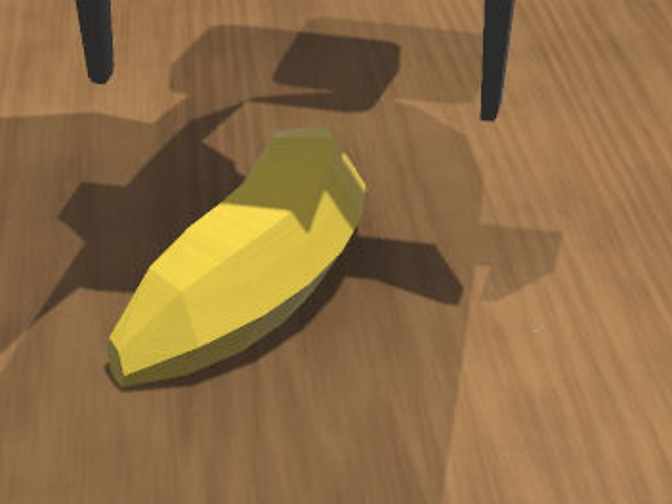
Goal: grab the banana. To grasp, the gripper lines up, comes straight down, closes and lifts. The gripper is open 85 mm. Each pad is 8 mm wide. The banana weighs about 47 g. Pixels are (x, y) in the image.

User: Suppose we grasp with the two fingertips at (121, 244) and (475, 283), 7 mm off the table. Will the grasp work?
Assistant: Yes
